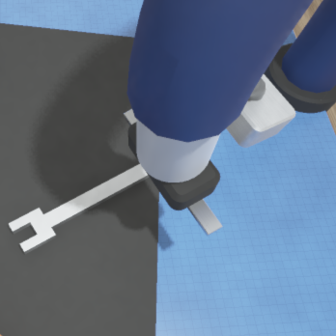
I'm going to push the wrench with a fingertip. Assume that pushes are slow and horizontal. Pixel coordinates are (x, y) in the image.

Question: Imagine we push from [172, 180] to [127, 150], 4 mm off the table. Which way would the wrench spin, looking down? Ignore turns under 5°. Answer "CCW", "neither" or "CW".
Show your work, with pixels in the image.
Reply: In the image, it goes mostly left.
The center of mass is at [87, 201].
The push's line passes above the center of mass.
Pushing left, above the center of mass, turns it counterclockwise.
Answer: CCW
